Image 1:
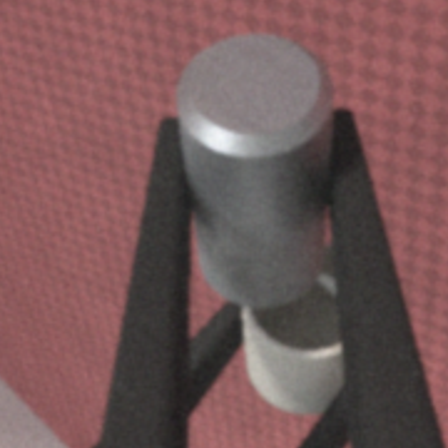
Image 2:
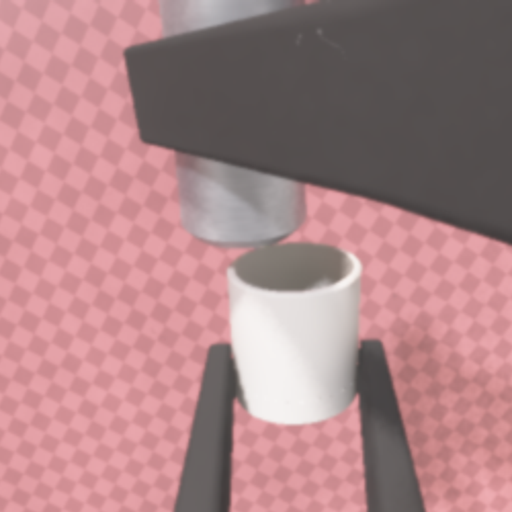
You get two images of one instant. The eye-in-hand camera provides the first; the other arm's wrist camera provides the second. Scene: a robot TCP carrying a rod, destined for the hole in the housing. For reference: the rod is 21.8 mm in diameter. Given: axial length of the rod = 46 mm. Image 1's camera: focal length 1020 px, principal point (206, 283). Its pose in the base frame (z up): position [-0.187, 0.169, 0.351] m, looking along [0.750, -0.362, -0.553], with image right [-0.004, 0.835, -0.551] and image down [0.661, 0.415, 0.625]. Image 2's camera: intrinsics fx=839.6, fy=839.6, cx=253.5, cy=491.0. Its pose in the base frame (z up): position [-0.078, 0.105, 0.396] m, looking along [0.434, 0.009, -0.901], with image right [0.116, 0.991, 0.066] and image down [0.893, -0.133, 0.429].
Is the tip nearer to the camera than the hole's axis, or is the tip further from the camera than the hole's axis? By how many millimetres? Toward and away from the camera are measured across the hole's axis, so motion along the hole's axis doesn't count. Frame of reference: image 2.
nearer, 2.6 mm
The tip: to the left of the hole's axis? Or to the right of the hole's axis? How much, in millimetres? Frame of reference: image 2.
left, 8.6 mm
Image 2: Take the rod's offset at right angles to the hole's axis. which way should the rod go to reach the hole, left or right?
right
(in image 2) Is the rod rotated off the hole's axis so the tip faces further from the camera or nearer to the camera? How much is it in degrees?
0°
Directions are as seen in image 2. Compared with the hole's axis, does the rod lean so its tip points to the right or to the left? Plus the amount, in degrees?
0°
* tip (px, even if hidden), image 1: (261, 258)
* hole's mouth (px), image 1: (309, 295)
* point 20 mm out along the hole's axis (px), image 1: (311, 236)
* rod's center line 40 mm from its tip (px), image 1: (255, 113)
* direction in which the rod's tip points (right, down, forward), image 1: [0.07, 0.49, 0.87]
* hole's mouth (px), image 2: (293, 266)
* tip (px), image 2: (244, 229)
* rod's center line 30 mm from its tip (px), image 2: (234, 36)
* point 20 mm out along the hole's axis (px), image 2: (291, 153)
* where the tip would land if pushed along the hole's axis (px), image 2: (246, 274)
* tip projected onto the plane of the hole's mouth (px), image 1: (262, 282)
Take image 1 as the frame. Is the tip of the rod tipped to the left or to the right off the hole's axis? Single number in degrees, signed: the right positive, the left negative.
0
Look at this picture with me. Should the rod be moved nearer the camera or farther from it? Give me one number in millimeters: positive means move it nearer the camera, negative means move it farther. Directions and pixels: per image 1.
+2.9 mm
